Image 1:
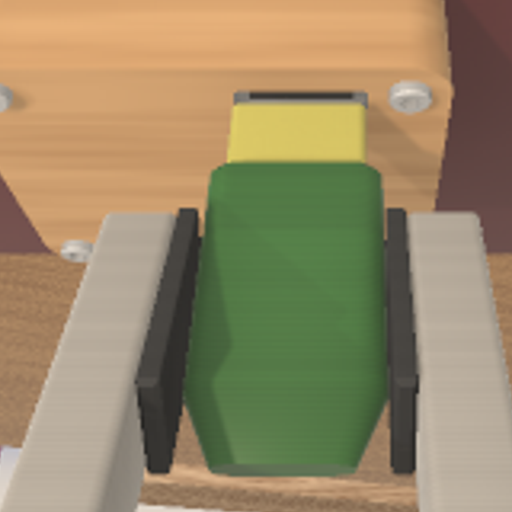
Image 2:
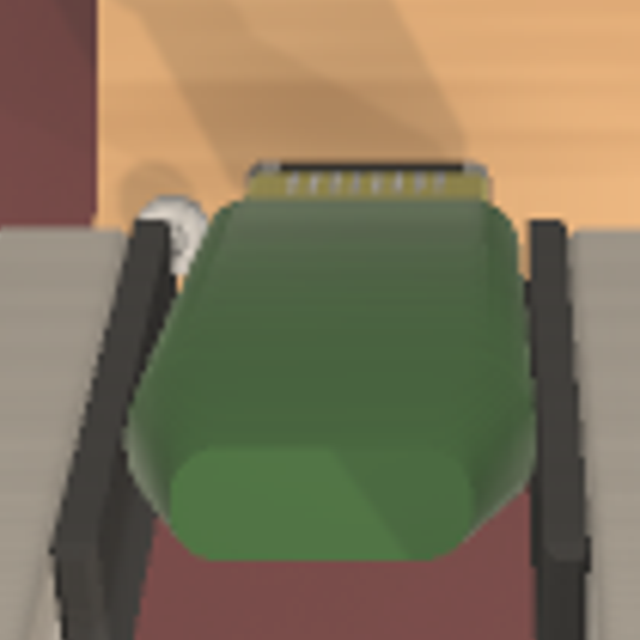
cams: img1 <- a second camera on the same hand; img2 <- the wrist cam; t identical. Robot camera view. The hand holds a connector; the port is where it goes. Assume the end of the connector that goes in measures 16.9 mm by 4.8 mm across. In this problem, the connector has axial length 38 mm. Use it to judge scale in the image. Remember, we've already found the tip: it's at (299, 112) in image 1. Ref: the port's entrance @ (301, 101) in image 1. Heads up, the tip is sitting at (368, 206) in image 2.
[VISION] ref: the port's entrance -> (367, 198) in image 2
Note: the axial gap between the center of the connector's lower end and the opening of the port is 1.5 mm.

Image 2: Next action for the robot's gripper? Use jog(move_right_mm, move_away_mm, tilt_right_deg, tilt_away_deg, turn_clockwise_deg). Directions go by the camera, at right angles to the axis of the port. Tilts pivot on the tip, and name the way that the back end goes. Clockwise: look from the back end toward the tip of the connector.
jog(-0.1, 0.0, 0, 0, 0)
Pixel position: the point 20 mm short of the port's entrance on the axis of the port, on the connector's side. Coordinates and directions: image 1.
(293, 260)
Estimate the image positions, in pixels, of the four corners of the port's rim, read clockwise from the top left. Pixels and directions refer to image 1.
(231, 90), (368, 90), (368, 112), (235, 112)
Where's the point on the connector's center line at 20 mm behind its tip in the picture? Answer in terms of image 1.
(291, 274)
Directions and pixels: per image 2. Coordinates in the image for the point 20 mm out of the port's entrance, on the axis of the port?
(347, 320)
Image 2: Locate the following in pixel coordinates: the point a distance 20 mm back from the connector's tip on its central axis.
(348, 332)
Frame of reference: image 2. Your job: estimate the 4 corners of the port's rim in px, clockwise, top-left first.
(246, 160), (489, 160), (489, 236), (245, 236)
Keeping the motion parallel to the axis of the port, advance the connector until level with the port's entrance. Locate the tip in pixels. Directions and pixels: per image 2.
(369, 198)
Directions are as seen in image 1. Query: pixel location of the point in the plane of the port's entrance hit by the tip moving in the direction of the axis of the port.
(300, 101)
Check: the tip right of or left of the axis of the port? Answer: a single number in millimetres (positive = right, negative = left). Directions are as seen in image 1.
-0.1
